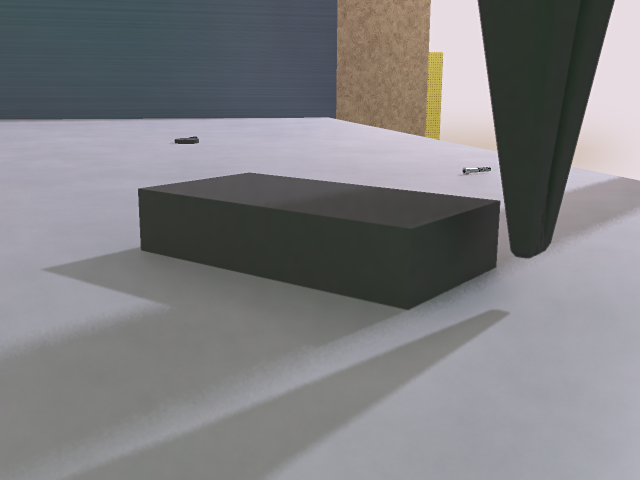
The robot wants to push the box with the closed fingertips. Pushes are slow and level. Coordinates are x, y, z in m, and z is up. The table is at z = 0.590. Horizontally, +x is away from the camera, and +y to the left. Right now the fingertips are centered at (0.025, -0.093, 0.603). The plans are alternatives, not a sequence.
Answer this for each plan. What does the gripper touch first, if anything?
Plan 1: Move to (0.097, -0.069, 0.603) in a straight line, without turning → The box
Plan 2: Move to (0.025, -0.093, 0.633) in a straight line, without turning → Nothing
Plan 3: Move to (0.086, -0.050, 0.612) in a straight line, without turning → The box
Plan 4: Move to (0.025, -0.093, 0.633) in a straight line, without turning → Nothing
